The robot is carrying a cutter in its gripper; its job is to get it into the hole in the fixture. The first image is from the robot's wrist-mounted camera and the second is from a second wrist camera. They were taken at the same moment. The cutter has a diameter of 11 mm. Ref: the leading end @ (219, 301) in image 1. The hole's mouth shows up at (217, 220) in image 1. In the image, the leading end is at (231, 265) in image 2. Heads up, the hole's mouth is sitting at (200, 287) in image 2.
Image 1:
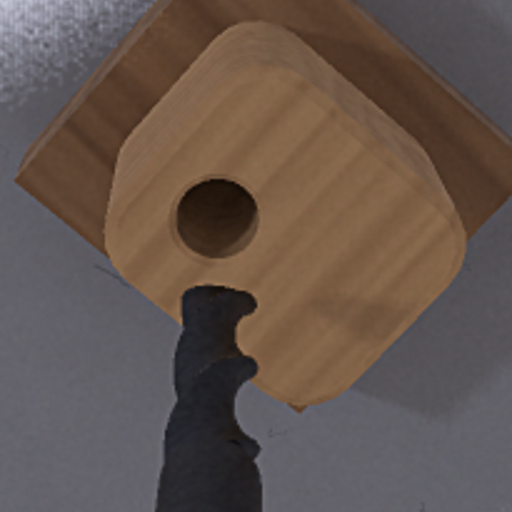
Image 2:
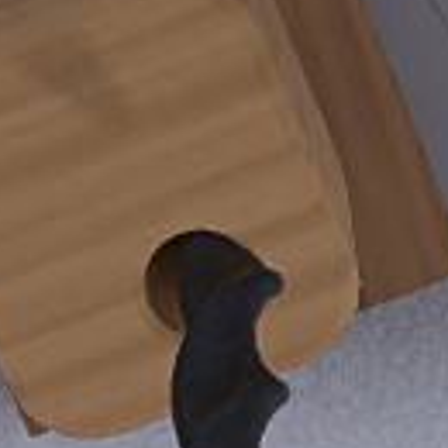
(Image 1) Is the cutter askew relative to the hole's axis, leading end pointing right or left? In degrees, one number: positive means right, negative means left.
1

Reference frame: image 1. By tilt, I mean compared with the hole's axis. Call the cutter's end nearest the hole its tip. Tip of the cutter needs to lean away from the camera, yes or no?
No

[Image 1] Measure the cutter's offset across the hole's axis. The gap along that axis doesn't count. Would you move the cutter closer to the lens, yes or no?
Yes

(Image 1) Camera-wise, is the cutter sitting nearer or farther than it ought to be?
farther

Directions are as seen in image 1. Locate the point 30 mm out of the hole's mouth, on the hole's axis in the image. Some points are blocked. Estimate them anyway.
(219, 284)

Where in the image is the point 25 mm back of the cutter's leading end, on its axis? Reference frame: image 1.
(216, 358)

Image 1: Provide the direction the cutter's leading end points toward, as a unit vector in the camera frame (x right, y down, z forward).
[0.03, -0.26, 0.96]

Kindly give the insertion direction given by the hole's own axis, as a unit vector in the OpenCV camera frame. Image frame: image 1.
[0.00, -0.30, 0.96]

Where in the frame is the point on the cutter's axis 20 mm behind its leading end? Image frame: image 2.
(231, 339)

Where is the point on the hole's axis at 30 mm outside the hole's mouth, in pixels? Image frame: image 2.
(194, 385)

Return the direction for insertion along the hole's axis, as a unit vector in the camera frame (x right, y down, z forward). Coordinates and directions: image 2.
[0.00, -0.30, 0.96]

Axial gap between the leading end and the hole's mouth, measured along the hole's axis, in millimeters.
14 mm

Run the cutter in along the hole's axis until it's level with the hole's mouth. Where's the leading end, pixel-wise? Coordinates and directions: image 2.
(231, 224)

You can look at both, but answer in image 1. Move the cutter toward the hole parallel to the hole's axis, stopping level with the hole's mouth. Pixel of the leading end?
(218, 271)
